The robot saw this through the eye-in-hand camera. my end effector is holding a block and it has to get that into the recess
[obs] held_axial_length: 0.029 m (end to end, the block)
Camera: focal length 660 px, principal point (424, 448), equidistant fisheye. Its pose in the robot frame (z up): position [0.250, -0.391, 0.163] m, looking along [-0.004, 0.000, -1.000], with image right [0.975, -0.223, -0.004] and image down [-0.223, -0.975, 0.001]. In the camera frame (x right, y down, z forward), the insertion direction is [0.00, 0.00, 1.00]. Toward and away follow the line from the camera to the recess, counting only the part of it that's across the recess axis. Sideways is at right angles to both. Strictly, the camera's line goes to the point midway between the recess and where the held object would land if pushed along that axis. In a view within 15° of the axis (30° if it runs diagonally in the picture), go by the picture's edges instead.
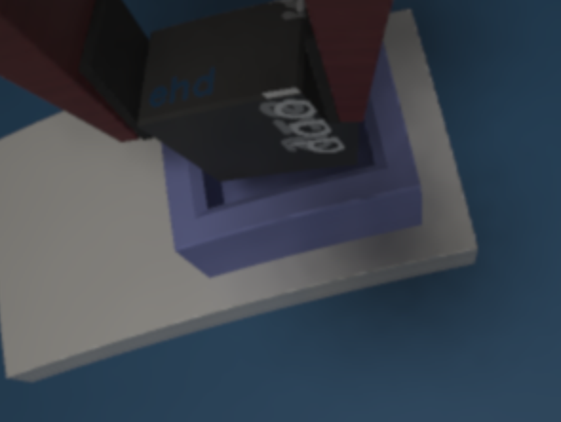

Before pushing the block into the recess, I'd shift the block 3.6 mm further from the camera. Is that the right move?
Not yet. Swing the block's tail end 10° to the right, pivoting on its bottom. Turn it 13° anticlockwise, as seen from its tail end. Then make that move, and slide it straight in.

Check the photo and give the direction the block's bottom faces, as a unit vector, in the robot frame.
[0.18, 0.01, -0.98]

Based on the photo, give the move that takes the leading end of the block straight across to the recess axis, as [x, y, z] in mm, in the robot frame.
[-2.5, 3.2, 0.0]

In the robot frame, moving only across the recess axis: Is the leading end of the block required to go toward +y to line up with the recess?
yes

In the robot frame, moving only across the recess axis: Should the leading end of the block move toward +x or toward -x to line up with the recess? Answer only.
-x

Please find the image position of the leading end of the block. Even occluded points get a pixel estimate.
(289, 131)

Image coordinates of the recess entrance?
(277, 128)

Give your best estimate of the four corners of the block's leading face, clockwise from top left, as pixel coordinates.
(230, 104), (357, 84), (355, 162), (225, 179)

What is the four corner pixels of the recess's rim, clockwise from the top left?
(190, 103), (350, 59), (374, 160), (203, 205)

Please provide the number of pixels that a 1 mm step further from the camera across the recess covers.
4.4

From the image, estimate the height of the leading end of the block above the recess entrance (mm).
3.6

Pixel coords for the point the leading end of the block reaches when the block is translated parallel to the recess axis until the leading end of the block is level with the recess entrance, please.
(293, 139)
